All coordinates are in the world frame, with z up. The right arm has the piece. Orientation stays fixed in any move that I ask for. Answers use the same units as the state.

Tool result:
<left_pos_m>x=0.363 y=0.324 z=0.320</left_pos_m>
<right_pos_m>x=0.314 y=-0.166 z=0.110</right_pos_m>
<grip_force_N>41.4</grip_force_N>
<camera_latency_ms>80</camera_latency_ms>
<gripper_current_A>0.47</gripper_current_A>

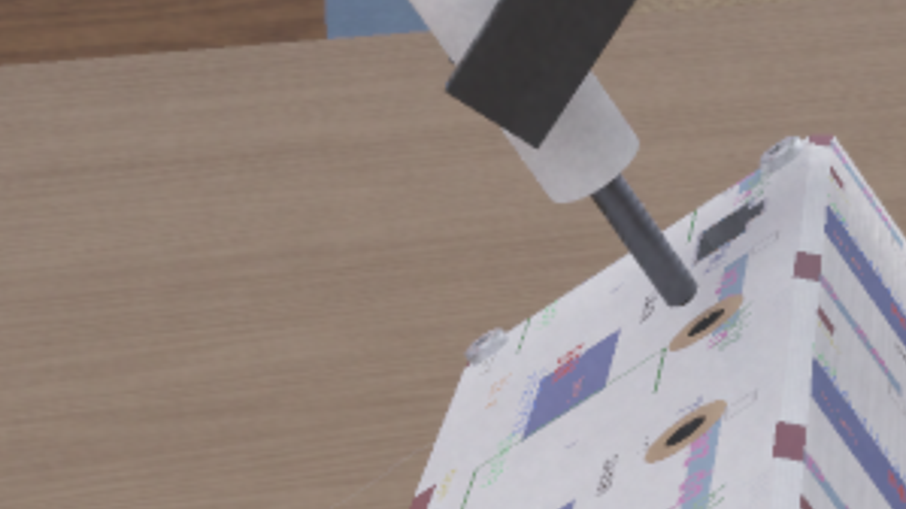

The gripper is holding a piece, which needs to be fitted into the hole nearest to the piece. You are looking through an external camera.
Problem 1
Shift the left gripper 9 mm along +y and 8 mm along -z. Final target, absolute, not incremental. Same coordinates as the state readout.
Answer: x=0.363 y=0.333 z=0.312
